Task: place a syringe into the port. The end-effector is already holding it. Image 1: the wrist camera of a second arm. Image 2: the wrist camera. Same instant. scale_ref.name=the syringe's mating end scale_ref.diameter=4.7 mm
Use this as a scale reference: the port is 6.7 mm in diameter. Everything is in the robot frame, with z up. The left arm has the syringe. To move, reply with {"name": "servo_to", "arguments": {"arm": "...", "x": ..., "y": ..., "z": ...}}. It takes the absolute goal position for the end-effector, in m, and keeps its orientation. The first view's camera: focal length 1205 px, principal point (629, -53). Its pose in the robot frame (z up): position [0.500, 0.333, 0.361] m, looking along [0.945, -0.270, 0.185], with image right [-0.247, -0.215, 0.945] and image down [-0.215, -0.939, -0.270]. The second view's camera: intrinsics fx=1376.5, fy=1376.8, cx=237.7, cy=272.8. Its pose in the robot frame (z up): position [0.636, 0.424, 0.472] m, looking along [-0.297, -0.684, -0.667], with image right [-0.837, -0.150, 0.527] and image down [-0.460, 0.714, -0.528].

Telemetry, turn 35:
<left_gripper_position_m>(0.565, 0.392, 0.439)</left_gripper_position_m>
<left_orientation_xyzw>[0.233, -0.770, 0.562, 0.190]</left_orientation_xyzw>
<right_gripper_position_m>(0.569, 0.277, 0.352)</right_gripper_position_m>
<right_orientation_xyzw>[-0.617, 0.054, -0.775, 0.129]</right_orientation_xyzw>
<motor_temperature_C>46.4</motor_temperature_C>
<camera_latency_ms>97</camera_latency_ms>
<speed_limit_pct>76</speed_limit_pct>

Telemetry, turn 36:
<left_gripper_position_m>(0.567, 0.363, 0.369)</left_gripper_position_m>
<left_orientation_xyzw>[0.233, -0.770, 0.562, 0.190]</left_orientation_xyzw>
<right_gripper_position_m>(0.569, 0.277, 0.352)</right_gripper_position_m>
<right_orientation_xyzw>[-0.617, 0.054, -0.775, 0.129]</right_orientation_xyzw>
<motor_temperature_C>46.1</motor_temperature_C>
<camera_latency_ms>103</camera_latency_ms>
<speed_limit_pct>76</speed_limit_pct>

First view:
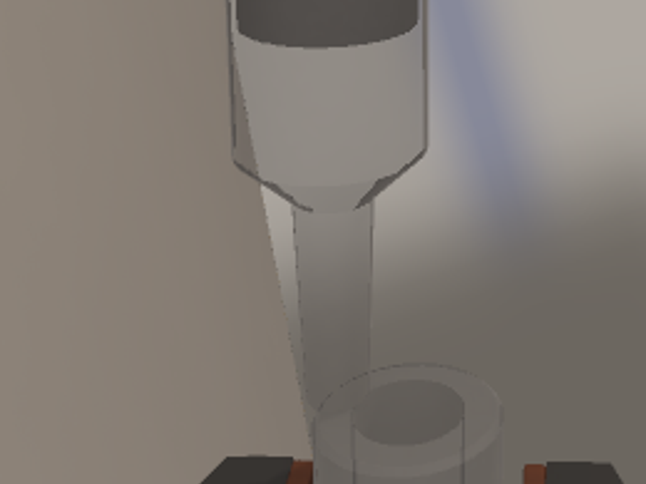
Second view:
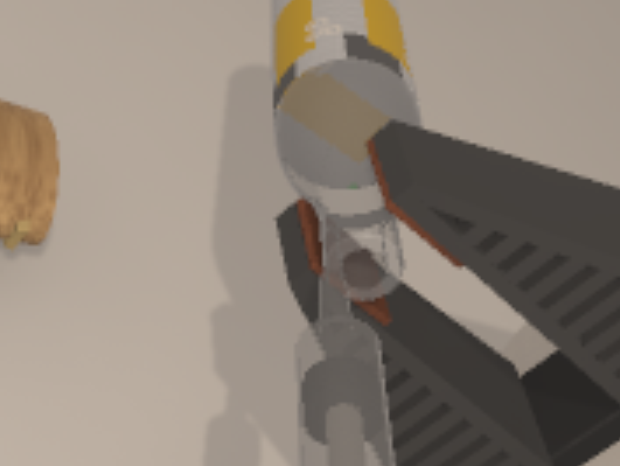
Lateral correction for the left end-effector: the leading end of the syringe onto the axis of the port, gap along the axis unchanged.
{"name": "servo_to", "arguments": {"arm": "left", "x": 0.565, "y": 0.362, "z": 0.373}}
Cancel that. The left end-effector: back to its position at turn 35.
{"name": "servo_to", "arguments": {"arm": "left", "x": 0.565, "y": 0.392, "z": 0.439}}
